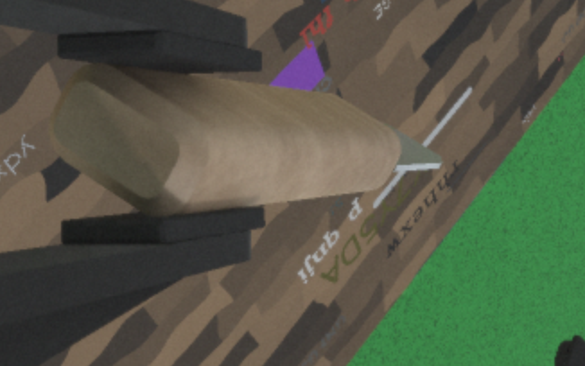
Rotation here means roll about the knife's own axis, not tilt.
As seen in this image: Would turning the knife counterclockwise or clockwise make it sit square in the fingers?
Counterclockwise

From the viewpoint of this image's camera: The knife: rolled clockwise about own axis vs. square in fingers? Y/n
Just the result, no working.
Yes

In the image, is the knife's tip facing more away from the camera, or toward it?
Away

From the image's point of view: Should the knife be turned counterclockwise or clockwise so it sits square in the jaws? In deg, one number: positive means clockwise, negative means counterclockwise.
-31

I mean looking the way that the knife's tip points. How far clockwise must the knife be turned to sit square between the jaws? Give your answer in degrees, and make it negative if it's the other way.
-31
